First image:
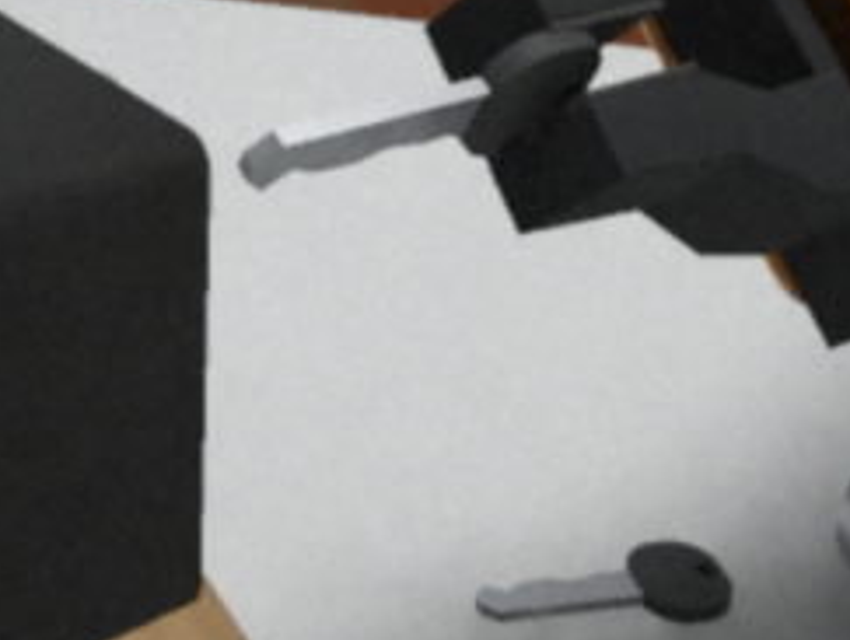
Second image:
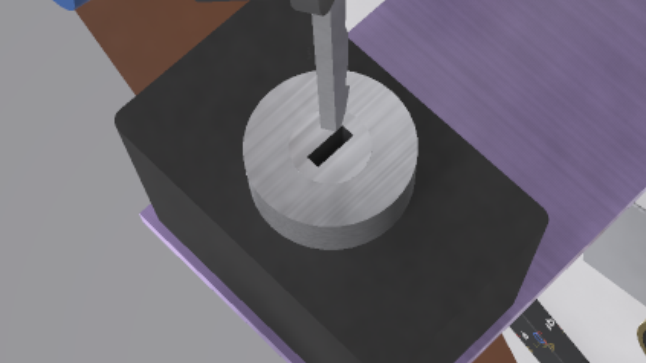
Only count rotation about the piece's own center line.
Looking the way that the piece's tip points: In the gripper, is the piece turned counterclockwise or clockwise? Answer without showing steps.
Clockwise
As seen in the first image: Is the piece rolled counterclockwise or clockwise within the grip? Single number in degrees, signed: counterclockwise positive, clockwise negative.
18
